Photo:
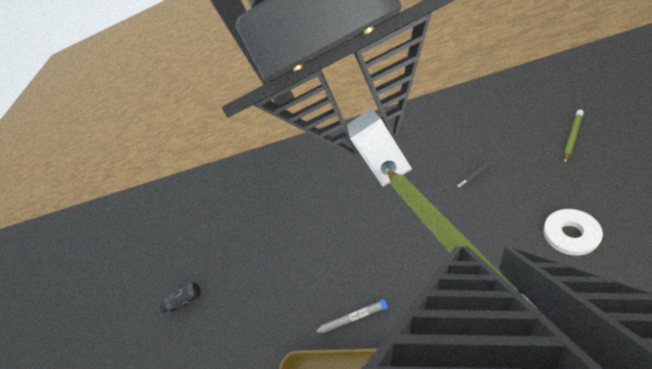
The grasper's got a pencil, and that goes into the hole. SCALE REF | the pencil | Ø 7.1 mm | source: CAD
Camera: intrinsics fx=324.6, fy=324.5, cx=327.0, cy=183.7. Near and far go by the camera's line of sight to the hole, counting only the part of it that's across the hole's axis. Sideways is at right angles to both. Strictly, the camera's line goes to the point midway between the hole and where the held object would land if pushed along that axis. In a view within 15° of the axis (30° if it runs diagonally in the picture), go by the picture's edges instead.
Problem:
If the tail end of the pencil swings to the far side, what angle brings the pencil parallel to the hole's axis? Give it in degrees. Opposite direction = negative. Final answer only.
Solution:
-9.9

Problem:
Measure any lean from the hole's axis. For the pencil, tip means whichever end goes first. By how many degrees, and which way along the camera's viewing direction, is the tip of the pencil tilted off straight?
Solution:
9.9° toward the camera

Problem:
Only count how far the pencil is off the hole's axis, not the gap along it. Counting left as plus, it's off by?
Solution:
1.1 mm

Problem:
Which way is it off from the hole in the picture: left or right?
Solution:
Left

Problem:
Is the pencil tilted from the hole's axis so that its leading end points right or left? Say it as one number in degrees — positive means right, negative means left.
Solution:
-9.1

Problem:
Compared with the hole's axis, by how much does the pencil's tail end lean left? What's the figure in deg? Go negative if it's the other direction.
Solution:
-9.1

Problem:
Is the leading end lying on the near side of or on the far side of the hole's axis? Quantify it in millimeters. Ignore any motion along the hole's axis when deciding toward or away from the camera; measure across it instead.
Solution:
3.2 mm to the near side

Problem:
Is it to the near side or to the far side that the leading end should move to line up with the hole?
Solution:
Far side
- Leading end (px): (386, 169)
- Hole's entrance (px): (388, 167)
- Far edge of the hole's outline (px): (391, 174)
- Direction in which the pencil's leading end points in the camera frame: [-0.22, -0.45, 0.87]
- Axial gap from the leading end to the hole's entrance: 7.8 mm
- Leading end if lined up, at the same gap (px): (391, 173)
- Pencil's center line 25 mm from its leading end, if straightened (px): (397, 191)
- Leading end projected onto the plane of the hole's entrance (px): (383, 163)
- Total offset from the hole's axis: 3.4 mm
